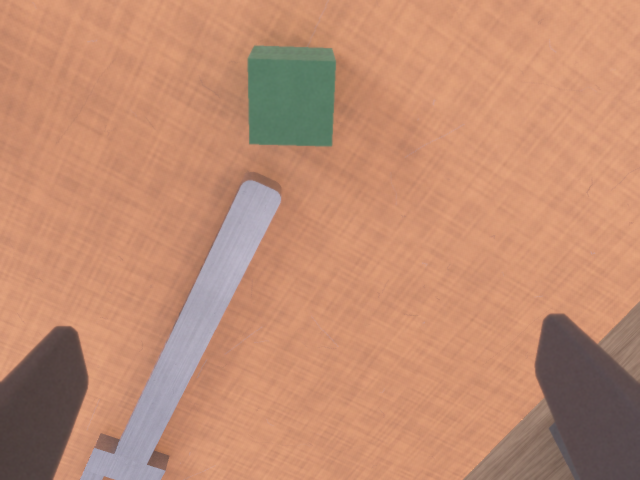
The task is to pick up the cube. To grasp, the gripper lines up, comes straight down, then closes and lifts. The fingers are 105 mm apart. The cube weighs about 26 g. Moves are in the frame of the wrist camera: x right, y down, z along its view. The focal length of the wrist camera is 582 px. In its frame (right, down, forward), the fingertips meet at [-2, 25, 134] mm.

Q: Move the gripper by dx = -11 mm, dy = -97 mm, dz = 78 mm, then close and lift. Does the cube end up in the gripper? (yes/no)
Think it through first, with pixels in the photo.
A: Open fingertips: [139, 44] and [427, 39]
Their height above the table: 18 mm
Way in: clear.
The fingers overlap it by 13 mm from their tips.
Width at the pads: 30 mm
Once gripped, the pads press on it head-on.
Weight: about 26 g
Center of mass: [292, 94], 15 mm horizontally from the middle of where it's gripped
The pads can hold that.
Answer: yes

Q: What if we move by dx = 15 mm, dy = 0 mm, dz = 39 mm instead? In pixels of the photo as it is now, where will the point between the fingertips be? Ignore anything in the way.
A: [364, 324]

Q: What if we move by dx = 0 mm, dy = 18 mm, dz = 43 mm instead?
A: [314, 381]

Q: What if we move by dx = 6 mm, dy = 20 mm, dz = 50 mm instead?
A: [333, 382]

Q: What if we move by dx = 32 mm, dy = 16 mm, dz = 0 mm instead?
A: [452, 417]
